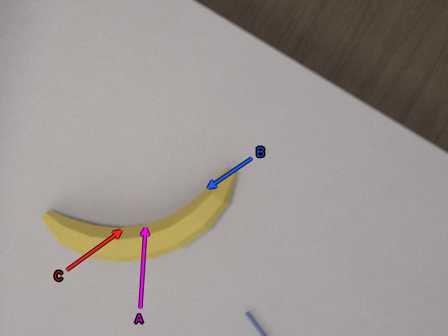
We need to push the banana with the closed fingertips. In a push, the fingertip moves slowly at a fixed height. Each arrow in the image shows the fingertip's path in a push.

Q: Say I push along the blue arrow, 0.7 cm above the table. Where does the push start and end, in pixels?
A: From (251, 158) to (208, 187)

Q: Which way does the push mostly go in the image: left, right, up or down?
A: left

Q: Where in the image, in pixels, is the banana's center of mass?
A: (145, 230)

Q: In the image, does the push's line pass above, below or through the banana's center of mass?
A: Through it

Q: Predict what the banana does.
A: It slides along with almost no turn.
